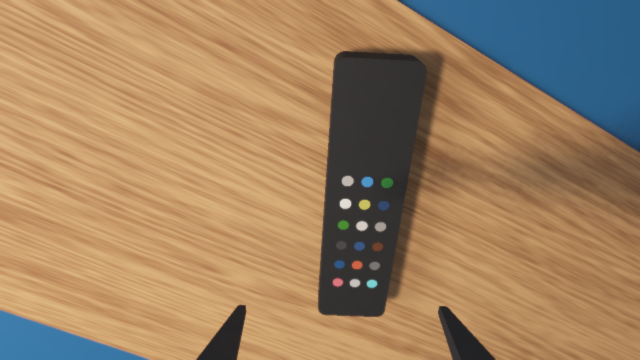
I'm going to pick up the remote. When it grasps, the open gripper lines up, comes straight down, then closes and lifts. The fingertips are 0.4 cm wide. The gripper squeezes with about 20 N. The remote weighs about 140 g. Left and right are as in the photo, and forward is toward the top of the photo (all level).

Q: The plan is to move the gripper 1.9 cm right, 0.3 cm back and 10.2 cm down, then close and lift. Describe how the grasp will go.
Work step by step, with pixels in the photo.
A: Open fingertips: (302, 190) and (423, 191)
Their height above the table: 1.2 cm
Way in: clear.
The fingers overlap it by 0.8 cm from their tips.
Width at the pads: 4.8 cm
Once gripped, the pads press on it head-on.
Weight: about 140 g
Center of mass: (362, 201), 1.0 cm horizontally from the middle of where it's gripped
The pads can hold that.
Answer: It's held firmly, and lifts cleanly.

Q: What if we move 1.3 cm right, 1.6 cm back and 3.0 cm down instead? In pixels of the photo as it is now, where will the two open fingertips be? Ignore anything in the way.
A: (286, 286) and (444, 287)

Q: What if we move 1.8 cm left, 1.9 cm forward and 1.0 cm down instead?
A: (200, 254) and (392, 255)

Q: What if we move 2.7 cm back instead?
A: (251, 354) and (430, 355)

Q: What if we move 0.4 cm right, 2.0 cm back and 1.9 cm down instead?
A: (264, 309) and (429, 309)

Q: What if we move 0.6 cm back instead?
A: (247, 319) and (436, 320)

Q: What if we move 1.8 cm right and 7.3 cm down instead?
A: (299, 210) and (435, 211)
